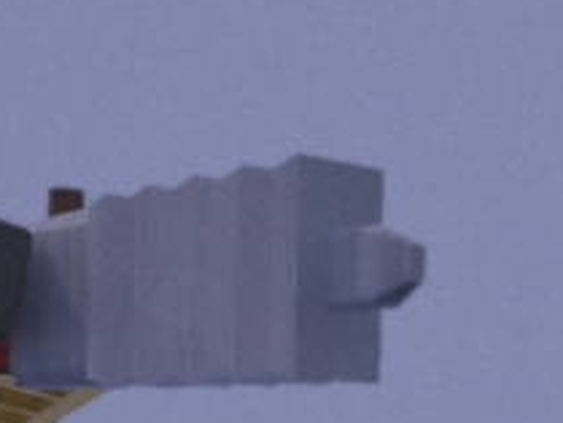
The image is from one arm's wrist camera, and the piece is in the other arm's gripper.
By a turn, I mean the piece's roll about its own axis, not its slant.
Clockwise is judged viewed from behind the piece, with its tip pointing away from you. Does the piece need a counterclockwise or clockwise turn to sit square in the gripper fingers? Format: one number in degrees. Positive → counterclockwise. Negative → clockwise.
12

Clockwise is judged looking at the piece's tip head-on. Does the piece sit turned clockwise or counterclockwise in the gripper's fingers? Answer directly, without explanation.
counterclockwise
